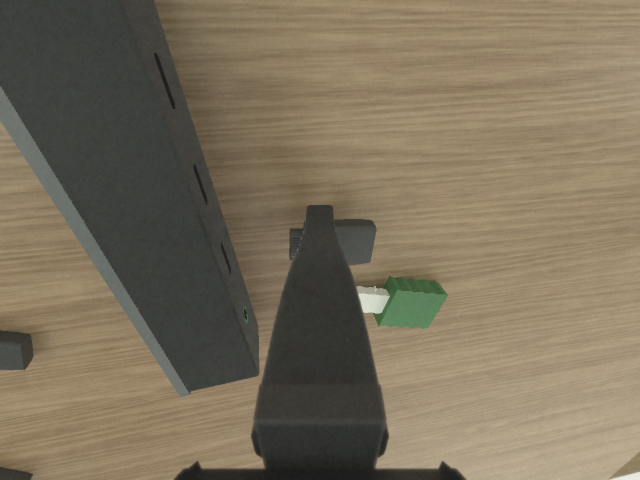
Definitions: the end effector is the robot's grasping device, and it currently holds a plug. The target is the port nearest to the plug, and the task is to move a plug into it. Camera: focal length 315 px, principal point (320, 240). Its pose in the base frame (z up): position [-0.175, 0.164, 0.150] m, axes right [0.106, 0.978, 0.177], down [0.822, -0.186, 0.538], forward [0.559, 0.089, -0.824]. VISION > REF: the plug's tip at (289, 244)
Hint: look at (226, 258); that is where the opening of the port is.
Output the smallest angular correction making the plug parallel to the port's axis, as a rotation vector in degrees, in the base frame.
[0, 0, 10]
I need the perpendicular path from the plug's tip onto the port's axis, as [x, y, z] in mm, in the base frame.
[-0.2, 0.0, 1.9]
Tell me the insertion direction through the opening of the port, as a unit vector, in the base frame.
[0.00, -1.00, 0.00]
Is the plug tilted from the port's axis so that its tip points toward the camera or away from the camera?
Toward
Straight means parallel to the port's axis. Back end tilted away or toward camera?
away
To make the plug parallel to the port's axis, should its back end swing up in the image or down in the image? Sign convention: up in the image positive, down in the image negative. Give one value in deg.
+8
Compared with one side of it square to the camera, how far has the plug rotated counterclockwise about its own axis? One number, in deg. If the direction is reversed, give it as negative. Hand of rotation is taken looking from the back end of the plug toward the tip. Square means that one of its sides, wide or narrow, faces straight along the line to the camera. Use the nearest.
+34
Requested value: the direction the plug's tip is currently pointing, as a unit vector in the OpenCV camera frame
[-0.98, 0.04, -0.19]
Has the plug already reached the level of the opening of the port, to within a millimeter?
No
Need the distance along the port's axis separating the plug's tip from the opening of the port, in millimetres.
30.7 mm
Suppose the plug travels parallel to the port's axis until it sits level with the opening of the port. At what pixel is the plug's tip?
(226, 256)
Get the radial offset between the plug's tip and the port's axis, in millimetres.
1.9 mm
